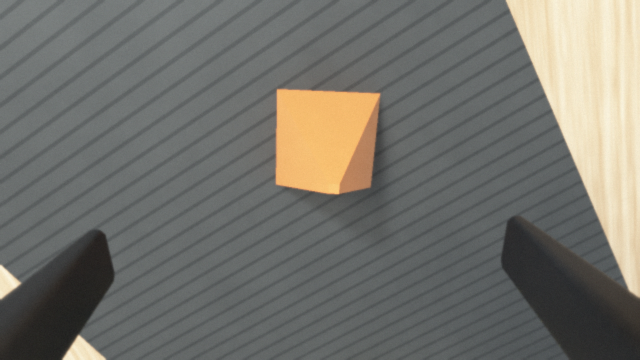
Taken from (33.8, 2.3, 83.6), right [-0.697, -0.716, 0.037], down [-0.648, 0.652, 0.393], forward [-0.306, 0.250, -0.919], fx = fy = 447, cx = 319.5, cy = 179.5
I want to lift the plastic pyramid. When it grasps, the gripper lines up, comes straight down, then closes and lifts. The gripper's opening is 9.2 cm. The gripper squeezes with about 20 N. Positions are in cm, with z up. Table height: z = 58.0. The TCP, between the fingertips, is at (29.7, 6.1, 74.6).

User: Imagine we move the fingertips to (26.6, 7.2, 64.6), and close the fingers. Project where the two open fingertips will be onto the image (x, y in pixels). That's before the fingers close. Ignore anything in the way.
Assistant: (238, 190) and (435, 184)

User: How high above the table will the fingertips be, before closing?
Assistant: 6.6 cm

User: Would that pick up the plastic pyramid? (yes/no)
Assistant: yes

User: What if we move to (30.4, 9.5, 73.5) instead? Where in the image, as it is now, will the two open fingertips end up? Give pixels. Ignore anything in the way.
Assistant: (28, 295) and (370, 282)

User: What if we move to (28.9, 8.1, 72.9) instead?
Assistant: (114, 282) and (437, 271)

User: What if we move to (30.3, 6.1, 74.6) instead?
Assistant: (88, 239) and (489, 225)

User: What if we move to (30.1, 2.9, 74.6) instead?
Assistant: (188, 151) and (617, 140)

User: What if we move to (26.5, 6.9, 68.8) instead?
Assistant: (230, 233) and (471, 225)

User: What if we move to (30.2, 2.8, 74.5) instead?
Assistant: (187, 145) and (613, 134)

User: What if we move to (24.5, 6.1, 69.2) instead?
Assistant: (282, 259) and (523, 250)
